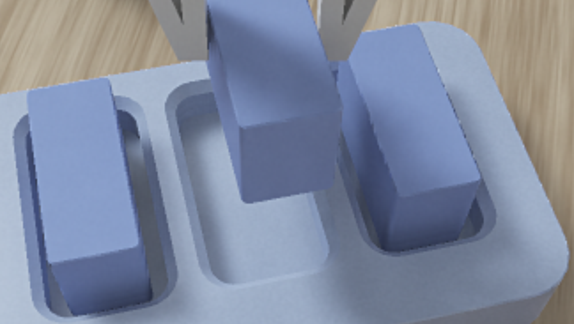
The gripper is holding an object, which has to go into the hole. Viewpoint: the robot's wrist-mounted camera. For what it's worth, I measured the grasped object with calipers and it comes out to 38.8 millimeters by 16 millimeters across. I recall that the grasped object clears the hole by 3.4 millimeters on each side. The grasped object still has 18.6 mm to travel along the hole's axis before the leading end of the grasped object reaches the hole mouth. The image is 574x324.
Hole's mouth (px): (248,171)
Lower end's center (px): (263,107)
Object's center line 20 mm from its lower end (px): (263,25)
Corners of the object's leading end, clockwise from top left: (198,34), (282,20), (335,188), (242,206)
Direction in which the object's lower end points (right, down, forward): [0.00, 0.46, 0.89]
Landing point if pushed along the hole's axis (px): (263,168)
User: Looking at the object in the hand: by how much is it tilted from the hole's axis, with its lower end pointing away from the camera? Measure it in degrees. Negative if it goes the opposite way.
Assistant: 0.0
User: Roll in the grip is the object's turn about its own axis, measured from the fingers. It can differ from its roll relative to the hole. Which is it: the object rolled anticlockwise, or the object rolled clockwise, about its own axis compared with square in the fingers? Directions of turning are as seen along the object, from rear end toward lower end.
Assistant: Anticlockwise
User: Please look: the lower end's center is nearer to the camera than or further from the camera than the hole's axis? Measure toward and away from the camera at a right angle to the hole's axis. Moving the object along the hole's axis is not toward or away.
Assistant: Further
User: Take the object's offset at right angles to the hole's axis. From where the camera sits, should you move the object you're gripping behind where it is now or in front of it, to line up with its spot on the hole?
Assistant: In front
